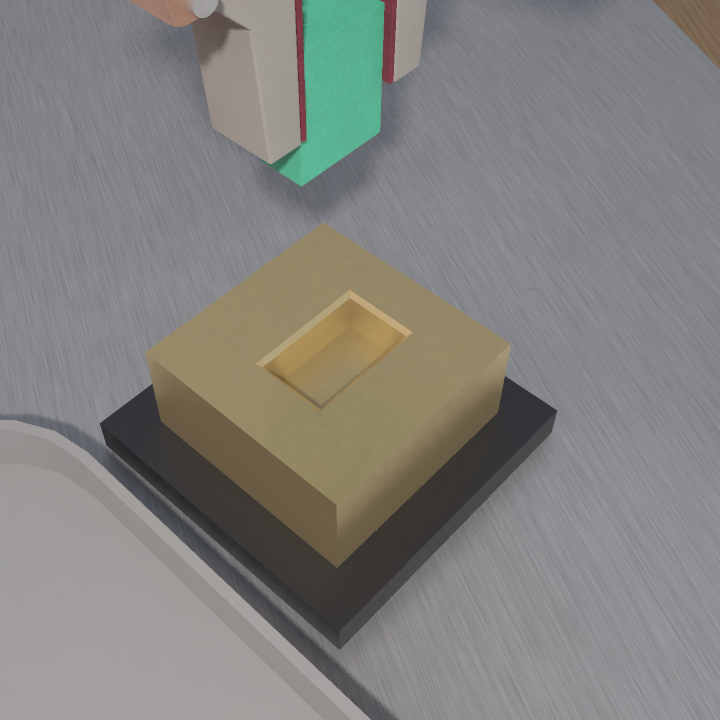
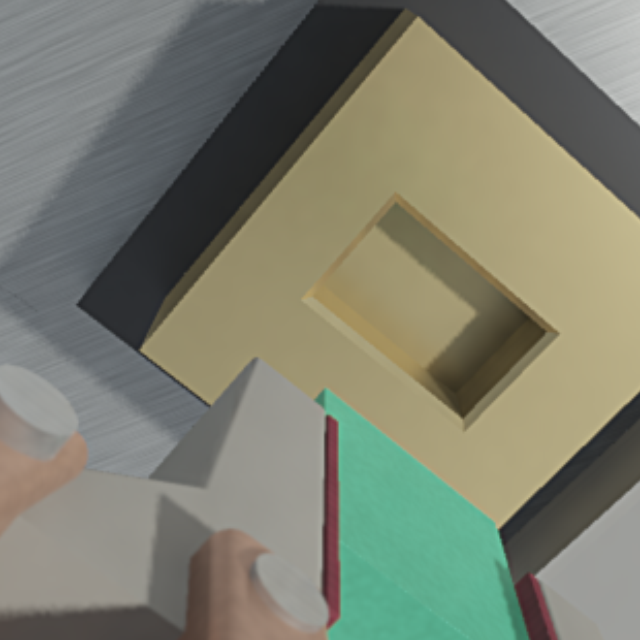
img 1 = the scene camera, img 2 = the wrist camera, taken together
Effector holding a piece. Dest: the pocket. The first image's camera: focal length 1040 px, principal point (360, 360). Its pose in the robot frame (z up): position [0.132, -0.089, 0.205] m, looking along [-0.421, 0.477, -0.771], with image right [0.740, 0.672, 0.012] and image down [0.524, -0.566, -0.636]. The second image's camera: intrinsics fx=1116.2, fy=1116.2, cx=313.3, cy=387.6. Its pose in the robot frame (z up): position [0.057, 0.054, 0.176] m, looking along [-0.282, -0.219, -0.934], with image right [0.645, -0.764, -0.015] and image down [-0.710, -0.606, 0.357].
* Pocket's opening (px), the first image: (335, 347)
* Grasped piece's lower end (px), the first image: (320, 146)
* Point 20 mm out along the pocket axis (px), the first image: (335, 283)
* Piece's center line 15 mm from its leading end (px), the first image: (319, 77)
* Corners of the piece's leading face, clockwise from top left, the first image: (259, 160), (338, 108), (380, 132), (301, 186)
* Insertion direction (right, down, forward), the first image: [-0.01, 0.64, 0.77]
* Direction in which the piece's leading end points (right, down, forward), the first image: [-0.01, 0.64, 0.77]
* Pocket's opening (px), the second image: (431, 316)
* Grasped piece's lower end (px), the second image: (374, 494)
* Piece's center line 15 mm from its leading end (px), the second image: (380, 576)
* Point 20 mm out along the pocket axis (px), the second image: (445, 368)
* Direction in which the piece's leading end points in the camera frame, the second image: [0.02, -0.36, 0.93]
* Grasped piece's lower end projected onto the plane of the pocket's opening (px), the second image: (362, 337)
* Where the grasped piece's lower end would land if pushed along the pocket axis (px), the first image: (324, 315)
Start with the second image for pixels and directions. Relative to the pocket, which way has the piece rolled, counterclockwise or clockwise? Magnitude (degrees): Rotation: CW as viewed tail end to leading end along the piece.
0.0 deg
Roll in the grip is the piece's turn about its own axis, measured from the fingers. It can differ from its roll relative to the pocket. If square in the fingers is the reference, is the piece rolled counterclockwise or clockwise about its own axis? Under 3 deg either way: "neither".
neither
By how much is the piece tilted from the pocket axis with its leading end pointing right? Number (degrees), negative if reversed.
0.0
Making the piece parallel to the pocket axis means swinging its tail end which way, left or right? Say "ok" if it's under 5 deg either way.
ok
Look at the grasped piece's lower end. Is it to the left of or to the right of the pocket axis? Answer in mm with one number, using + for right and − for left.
-10
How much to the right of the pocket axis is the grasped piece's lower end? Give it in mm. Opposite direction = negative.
-10
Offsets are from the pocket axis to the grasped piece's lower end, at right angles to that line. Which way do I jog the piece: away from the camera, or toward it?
toward
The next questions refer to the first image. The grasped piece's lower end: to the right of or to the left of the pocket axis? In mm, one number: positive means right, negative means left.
-2
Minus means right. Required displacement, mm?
-2 mm
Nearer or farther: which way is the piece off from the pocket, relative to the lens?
Farther
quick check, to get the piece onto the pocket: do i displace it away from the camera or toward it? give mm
toward the camera, 9 mm
